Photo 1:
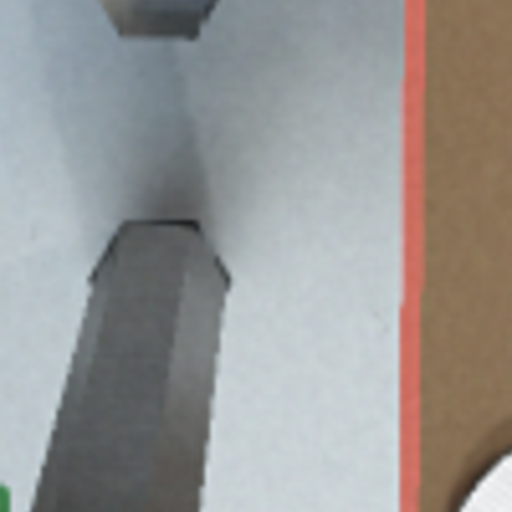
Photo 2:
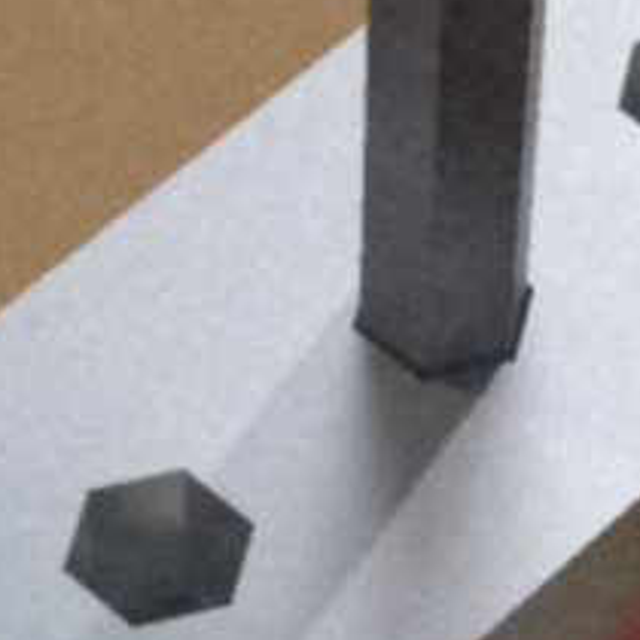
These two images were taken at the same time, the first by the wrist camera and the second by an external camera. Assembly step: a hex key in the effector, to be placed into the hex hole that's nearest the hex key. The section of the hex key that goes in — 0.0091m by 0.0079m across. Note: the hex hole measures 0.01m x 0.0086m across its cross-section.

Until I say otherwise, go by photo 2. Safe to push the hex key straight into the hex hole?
Yes. It's lined up and straight, so slide it straight in.
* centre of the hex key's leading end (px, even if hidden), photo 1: [160, 281]
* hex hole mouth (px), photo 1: [160, 281]
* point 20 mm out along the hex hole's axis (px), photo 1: [142, 361]
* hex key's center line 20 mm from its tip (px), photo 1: [144, 361]
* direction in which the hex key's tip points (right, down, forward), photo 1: [0.01, -0.24, 0.97]
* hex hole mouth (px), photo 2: [443, 308]
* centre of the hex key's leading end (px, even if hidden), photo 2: [442, 306]
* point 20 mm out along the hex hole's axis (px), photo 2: [457, 49]
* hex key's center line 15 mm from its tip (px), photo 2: [452, 114]
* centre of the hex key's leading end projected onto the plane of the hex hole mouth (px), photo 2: [442, 308]
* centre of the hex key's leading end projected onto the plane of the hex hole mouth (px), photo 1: [160, 280]
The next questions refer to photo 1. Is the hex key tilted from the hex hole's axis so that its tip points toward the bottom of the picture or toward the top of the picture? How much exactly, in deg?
0°
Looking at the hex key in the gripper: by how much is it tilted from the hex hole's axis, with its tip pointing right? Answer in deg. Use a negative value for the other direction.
0
